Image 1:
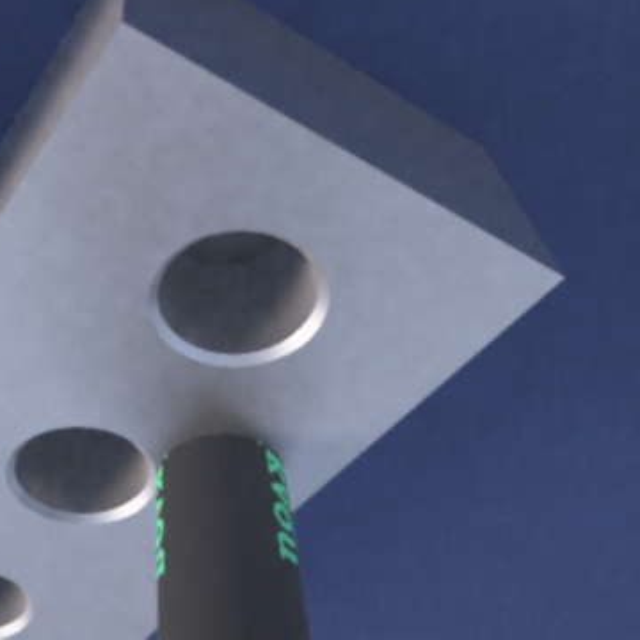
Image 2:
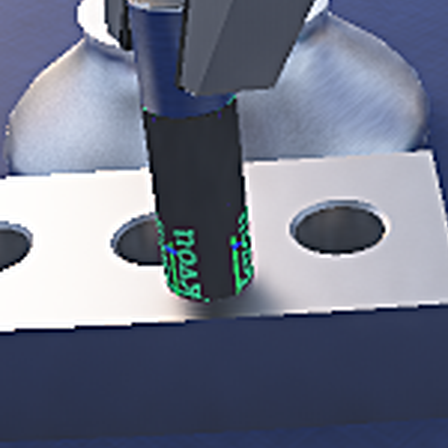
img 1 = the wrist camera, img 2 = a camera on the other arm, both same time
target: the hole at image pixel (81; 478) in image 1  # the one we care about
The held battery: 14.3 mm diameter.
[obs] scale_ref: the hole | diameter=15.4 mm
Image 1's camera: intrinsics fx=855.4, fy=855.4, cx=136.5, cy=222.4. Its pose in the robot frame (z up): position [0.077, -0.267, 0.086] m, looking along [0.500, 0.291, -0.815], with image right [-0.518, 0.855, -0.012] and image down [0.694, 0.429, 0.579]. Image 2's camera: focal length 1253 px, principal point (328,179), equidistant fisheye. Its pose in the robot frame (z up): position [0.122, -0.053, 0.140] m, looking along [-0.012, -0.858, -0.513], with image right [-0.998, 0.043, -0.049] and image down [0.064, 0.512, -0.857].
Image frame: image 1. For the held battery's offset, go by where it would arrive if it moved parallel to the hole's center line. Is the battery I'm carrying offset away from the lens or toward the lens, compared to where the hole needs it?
It's offset toward the lens.
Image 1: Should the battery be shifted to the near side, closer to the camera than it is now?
No
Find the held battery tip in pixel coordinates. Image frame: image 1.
(220,474)
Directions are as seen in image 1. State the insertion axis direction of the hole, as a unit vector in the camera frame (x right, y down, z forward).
[0.01, -0.58, 0.82]
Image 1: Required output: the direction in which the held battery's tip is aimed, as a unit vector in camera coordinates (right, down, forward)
[0.01, -0.58, 0.82]
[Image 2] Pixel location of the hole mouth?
(160,237)
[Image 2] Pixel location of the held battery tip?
(209,276)
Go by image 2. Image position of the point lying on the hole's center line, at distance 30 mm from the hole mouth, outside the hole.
(138,79)
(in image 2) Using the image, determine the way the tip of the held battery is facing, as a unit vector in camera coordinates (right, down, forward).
[0.05, 0.86, 0.51]
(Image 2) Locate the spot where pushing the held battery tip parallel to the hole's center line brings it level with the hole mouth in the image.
(209,277)
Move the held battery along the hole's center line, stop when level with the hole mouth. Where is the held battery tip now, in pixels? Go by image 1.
(220,473)
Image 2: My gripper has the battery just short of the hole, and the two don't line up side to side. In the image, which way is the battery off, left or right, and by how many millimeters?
Right, 7 mm
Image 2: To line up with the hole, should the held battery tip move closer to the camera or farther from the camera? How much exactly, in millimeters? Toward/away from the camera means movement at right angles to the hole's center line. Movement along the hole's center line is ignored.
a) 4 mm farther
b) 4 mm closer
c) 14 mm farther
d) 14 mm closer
c
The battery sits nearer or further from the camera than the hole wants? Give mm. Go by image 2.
Nearer, 14 mm.
